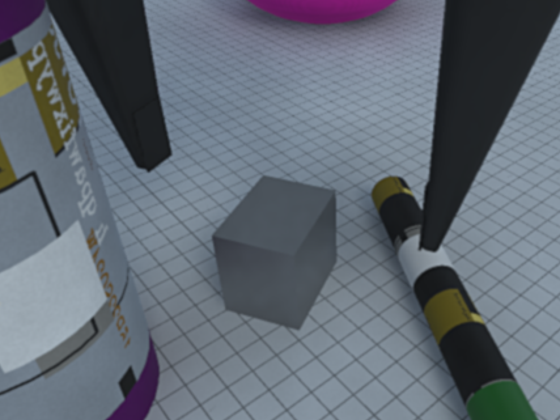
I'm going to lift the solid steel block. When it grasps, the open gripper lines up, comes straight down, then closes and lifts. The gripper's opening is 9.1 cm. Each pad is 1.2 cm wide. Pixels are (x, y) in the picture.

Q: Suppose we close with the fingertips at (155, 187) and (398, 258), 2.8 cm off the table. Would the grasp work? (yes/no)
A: yes
